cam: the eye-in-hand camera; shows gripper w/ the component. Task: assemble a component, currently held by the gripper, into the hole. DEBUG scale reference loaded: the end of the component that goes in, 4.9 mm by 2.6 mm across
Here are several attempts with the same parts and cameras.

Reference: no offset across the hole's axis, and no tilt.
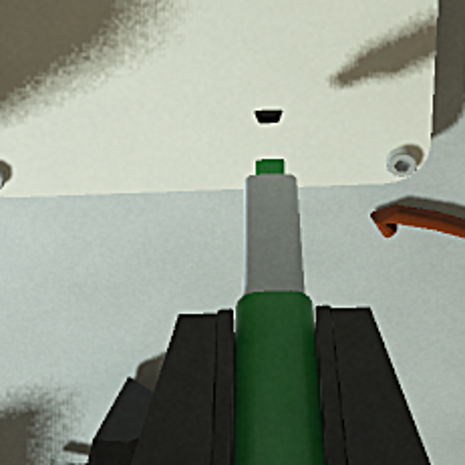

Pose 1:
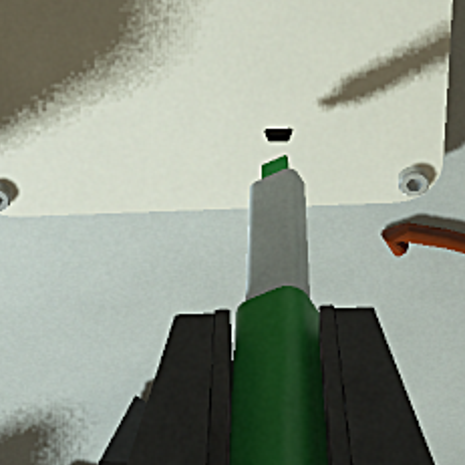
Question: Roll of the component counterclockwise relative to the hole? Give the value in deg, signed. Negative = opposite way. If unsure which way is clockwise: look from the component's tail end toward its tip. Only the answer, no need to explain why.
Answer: +27
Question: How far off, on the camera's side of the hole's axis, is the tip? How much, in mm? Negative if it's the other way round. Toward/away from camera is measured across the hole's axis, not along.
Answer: +1.6
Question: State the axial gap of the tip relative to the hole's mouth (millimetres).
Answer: 10.2 mm

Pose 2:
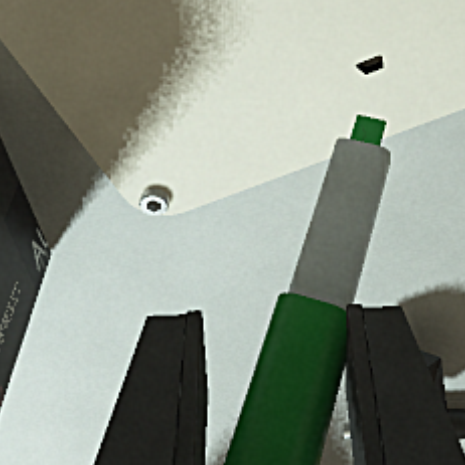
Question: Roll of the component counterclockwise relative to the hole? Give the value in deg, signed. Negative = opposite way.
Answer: -25
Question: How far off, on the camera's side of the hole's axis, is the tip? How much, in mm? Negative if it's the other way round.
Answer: +3.2
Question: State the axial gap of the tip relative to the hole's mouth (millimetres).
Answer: 19.0 mm

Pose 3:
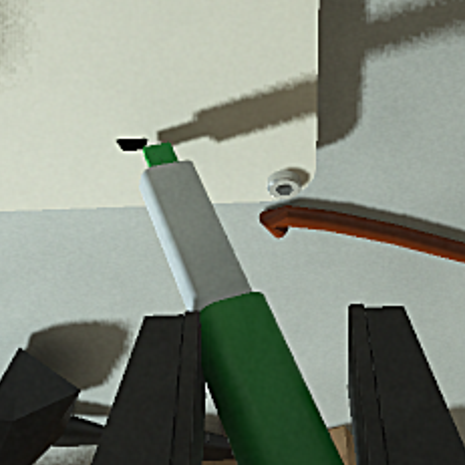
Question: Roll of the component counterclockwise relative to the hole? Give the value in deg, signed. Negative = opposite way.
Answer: -14
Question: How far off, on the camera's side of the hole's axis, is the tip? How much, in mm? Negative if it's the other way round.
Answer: +0.9
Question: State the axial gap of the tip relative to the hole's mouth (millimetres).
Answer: 1.4 mm

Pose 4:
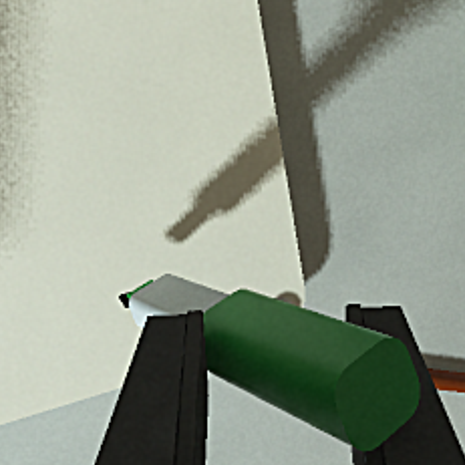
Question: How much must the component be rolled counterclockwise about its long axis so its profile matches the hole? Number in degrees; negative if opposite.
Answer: -6
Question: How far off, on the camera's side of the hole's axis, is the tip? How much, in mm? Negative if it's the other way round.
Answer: +5.3
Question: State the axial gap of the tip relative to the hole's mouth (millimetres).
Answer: 7.4 mm

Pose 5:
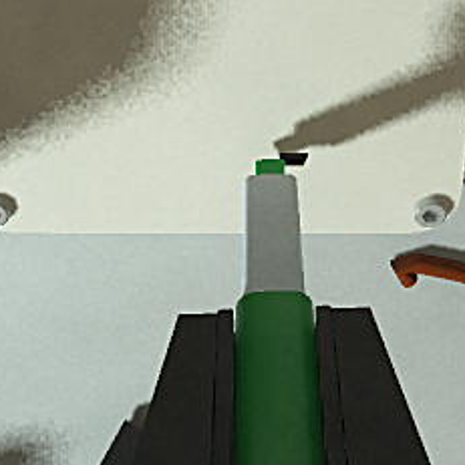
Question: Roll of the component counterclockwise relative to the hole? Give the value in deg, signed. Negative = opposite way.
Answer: +3
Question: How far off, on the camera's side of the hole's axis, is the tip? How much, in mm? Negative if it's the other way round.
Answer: +1.4
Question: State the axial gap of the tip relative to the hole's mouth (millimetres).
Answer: 2.9 mm

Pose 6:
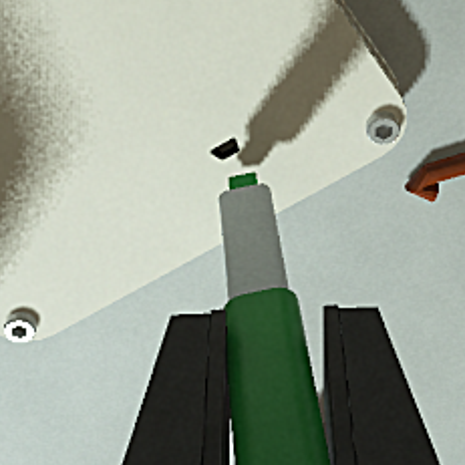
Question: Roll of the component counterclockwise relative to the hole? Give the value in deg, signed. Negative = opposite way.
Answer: -24
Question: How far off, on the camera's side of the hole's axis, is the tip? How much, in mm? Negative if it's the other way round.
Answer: -4.6
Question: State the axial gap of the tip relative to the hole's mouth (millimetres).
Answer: 2.4 mm

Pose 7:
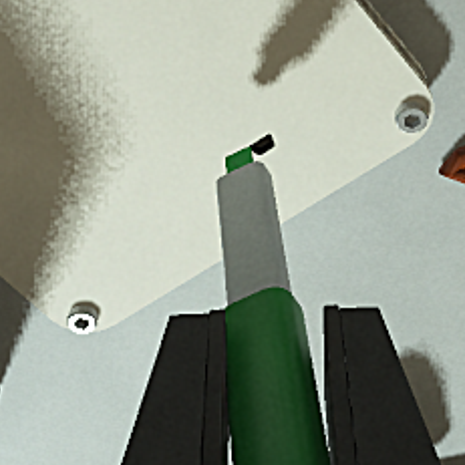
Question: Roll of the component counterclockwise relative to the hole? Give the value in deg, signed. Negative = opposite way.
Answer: -11
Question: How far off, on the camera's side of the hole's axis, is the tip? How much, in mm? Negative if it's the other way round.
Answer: +4.9
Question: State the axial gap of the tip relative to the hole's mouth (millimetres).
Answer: 9.0 mm
